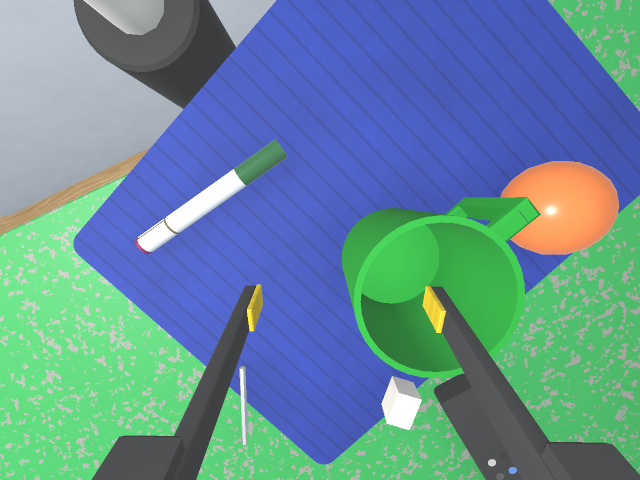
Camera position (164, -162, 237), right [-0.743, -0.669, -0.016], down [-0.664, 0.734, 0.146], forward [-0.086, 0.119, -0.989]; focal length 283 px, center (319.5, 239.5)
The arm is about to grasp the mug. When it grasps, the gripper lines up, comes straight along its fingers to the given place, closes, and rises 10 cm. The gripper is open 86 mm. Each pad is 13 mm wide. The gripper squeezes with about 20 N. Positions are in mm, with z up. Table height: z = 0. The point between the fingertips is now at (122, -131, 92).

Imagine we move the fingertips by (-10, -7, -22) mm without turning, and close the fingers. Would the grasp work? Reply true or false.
true

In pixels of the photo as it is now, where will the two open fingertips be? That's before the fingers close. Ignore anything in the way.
(290, 285) and (431, 286)

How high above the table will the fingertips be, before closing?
70 mm

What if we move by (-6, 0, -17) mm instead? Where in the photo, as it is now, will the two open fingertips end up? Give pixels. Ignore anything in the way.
(276, 291) and (421, 292)

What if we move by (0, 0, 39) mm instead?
(241, 327) and (458, 329)

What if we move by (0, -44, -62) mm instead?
(319, 223) and (437, 224)

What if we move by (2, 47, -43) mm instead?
(231, 319) and (353, 320)

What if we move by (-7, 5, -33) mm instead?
(276, 289) and (408, 290)

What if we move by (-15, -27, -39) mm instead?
(319, 260) and (449, 261)

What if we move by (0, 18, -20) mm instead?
(251, 304) and (391, 305)

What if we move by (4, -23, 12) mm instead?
(282, 263) and (461, 264)
